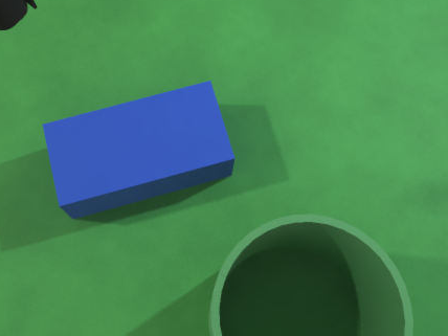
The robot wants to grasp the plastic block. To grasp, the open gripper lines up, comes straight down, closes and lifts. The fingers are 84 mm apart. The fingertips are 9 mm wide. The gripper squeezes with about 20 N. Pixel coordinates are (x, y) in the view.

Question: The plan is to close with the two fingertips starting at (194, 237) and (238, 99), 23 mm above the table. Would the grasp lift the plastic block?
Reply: No
